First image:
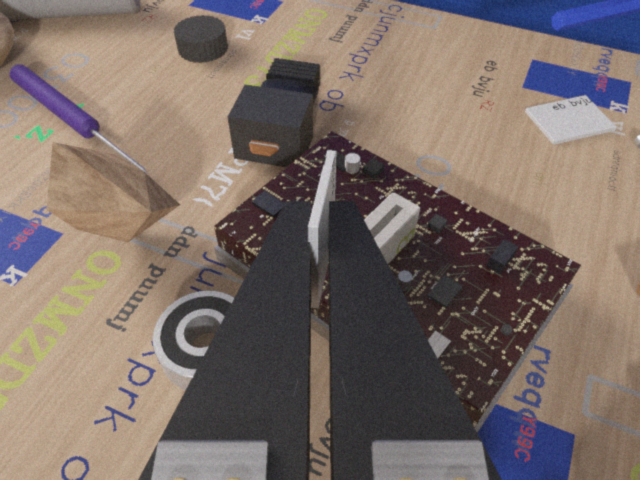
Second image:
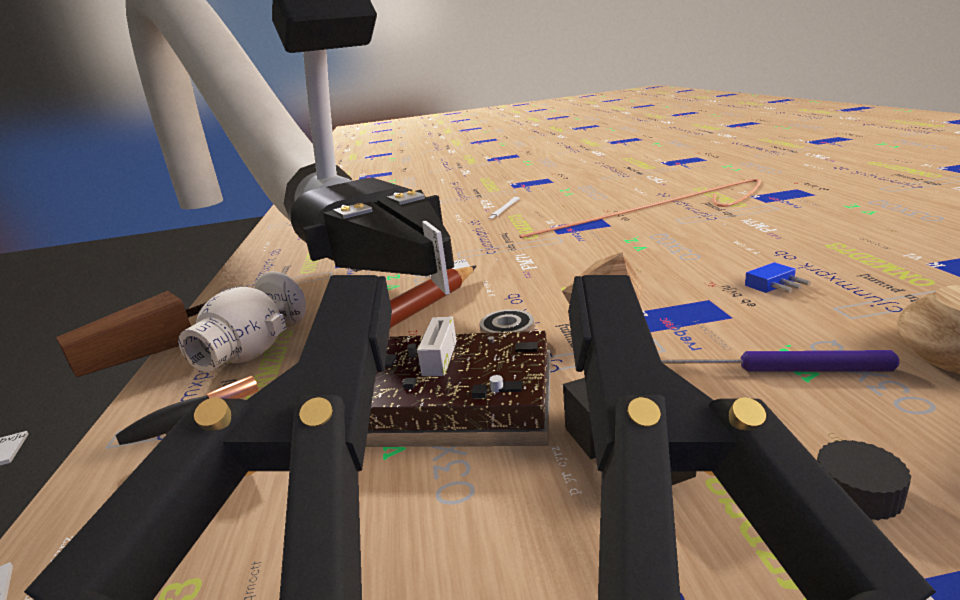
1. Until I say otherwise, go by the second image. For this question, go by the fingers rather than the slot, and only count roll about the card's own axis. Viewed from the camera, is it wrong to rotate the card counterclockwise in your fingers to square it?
No

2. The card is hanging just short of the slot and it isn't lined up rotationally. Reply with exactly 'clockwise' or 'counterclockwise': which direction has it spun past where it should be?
counterclockwise

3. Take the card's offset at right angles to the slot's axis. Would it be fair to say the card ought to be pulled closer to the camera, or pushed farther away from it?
pulled

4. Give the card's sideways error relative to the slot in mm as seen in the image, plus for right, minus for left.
+5.5 mm
